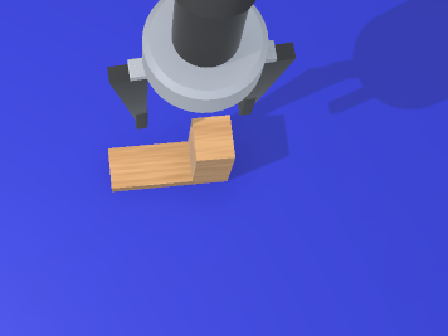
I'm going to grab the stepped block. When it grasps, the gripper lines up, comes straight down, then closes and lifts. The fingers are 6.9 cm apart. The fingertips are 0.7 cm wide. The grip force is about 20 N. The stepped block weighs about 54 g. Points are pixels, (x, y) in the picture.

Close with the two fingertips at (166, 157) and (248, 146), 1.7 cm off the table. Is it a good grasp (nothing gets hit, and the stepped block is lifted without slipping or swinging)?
Yes.
